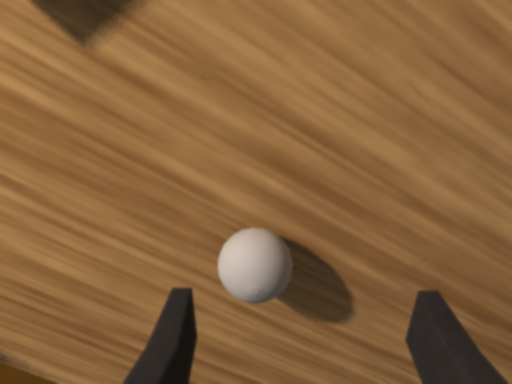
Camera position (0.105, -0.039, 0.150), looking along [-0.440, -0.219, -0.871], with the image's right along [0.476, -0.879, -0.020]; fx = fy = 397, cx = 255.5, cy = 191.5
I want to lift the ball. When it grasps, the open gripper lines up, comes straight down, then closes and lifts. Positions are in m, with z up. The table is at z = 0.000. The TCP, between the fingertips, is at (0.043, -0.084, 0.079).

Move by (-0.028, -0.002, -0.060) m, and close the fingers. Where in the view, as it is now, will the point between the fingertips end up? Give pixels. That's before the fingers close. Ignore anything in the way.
(259, 249)

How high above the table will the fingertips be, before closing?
0.019 m

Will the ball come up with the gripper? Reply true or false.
true
